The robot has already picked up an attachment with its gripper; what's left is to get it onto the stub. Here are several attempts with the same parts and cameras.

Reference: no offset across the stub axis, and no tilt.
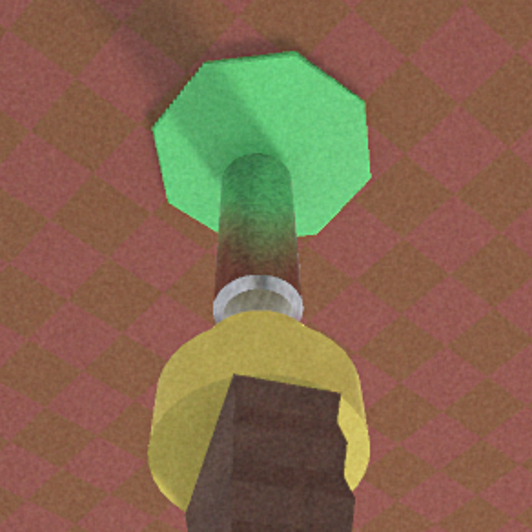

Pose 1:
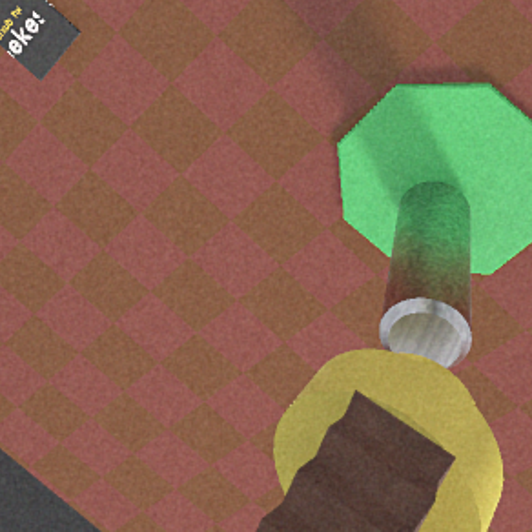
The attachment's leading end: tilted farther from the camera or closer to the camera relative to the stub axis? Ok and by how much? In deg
4° farther
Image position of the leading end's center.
(420, 406)
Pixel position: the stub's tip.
(424, 342)
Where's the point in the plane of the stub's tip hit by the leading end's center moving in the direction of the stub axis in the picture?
(424, 355)

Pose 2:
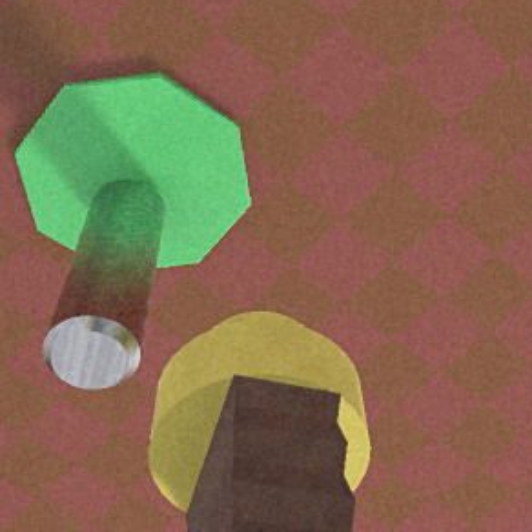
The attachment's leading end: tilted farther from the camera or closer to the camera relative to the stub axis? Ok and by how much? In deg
0°
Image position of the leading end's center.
(258, 356)
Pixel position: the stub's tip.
(89, 360)
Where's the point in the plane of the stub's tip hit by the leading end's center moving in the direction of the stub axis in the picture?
(258, 356)
